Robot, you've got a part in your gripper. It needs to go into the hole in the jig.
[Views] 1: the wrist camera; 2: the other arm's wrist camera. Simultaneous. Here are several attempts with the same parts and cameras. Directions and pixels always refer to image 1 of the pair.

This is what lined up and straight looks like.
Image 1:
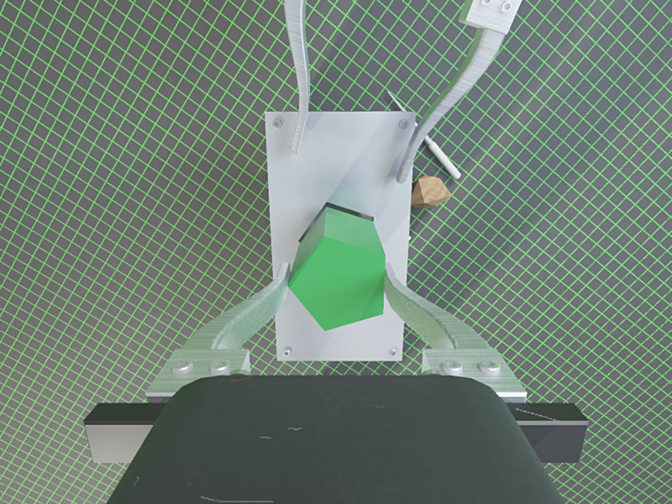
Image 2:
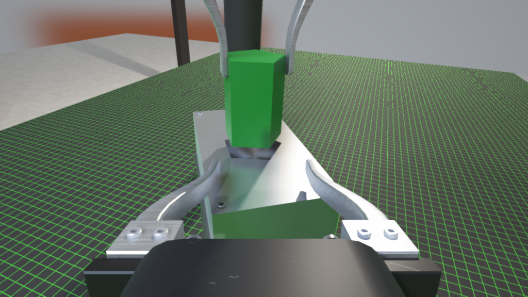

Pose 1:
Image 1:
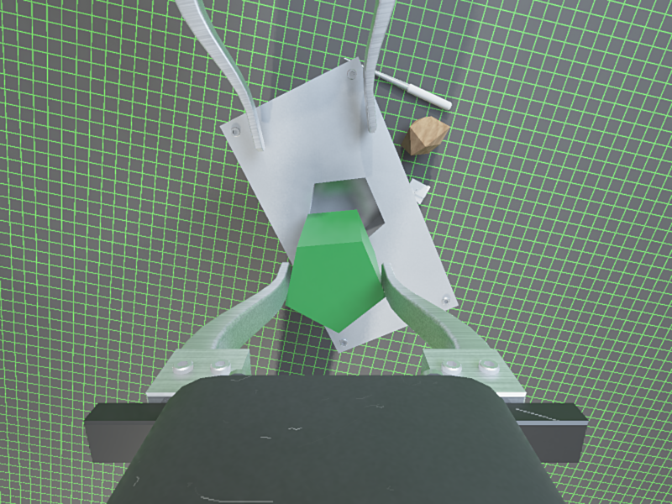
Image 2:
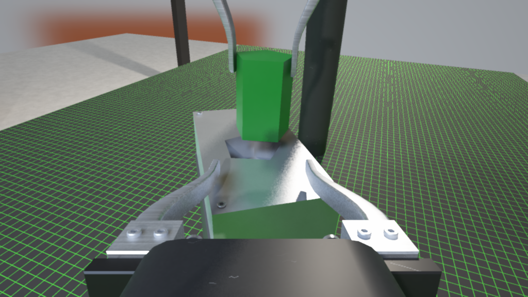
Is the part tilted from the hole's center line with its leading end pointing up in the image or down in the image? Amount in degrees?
up, 0.5 degrees
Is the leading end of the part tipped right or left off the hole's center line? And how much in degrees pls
right, 0.4 degrees
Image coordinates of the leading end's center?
(335, 243)
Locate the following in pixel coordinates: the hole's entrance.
(343, 214)
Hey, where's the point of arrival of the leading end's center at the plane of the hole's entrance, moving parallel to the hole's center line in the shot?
(335, 240)
